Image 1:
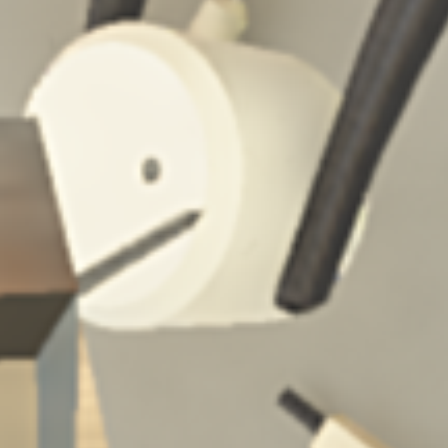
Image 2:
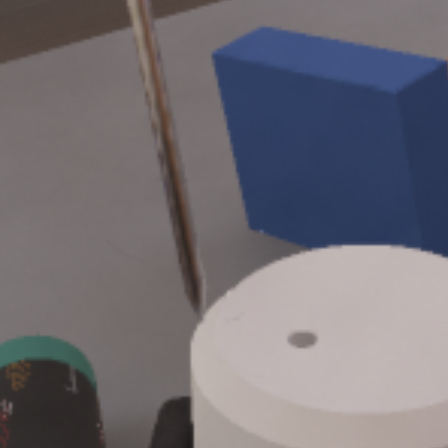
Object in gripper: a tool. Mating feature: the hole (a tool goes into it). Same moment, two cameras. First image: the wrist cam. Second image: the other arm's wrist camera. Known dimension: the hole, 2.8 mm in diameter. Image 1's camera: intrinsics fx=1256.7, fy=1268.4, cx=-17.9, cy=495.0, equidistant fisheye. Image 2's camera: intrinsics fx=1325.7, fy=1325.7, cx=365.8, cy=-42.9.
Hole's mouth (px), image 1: (149, 169)
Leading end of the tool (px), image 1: (203, 209)
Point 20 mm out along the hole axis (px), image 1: (7, 160)
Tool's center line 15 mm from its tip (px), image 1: (113, 263)
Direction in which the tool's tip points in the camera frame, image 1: [0.66, -0.48, 0.58]
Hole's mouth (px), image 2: (303, 337)
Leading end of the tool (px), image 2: (202, 322)
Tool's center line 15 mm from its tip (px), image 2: (170, 163)
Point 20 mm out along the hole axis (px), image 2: (299, 141)
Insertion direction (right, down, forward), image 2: [0.00, 0.96, 0.30]
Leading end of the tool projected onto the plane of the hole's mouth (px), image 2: (202, 336)
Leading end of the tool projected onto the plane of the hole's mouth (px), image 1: (212, 210)

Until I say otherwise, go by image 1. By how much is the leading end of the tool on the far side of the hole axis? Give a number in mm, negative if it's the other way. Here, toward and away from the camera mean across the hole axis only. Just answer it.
-8.6

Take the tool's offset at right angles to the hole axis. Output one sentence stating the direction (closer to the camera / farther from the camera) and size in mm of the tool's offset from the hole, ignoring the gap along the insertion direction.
The tool is 8.6 mm closer to the camera.

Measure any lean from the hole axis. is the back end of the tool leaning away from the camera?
no

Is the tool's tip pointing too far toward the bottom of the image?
No

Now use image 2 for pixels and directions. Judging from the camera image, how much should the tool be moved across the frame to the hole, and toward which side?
9.3 mm toward the right

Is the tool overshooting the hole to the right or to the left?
left
